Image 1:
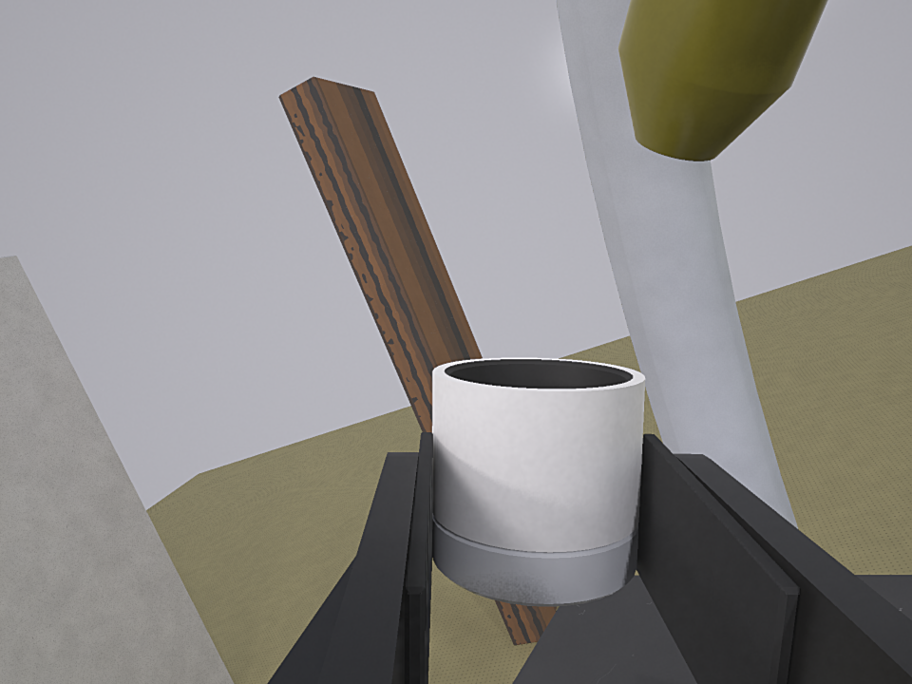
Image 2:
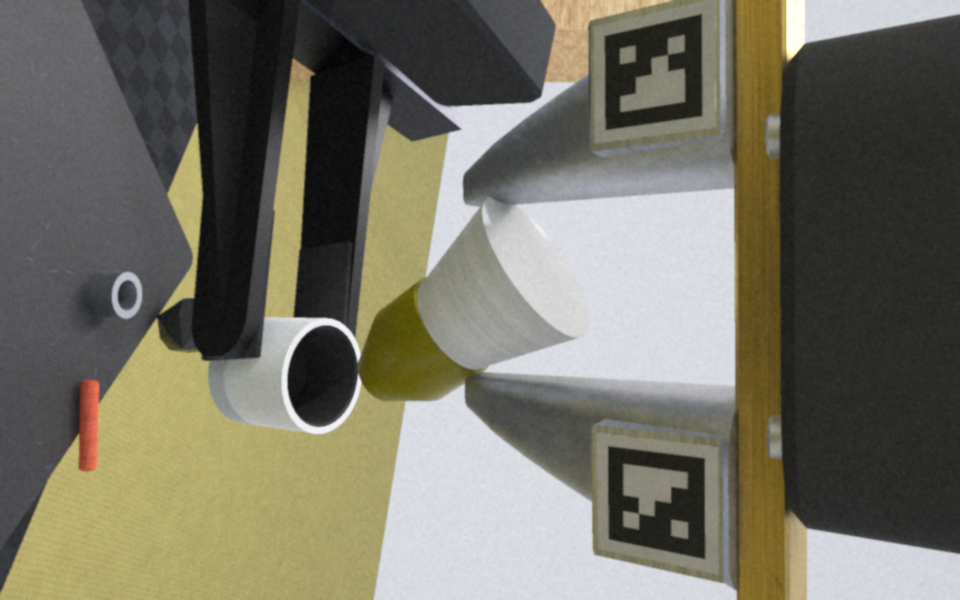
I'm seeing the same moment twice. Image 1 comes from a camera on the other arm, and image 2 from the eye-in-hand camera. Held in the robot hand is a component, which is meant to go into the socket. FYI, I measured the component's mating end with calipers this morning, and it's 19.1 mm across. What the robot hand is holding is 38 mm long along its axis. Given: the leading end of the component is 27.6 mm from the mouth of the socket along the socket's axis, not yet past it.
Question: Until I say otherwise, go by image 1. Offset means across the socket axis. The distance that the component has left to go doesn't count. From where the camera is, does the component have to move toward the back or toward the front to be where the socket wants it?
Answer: front
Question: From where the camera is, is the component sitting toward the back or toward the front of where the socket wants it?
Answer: back
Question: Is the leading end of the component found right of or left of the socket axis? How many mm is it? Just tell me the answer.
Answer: Right, 15 mm
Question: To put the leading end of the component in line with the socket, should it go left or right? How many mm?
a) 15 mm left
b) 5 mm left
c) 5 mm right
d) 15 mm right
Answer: a
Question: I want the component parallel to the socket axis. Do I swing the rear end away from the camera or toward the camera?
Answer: Away
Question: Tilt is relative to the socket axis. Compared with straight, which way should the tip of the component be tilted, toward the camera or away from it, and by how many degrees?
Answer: Toward the camera, 29°
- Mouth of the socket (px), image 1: (537, 371)
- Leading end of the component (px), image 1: (675, 144)
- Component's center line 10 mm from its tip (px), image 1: (705, 57)
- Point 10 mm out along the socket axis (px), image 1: (539, 290)
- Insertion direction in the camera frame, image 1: [-0.01, 0.99, 0.11]
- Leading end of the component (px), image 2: (377, 377)
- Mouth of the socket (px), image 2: (324, 375)
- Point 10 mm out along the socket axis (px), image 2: (359, 378)
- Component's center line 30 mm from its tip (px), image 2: (500, 291)
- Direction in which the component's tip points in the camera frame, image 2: [-0.73, 0.52, 0.43]
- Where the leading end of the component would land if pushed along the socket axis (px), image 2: (271, 369)
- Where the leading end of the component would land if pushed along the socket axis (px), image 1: (664, 372)
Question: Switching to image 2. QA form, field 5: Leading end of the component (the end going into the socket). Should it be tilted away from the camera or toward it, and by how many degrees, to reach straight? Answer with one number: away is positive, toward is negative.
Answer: -5°
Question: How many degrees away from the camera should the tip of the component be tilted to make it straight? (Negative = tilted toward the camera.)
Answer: -5°
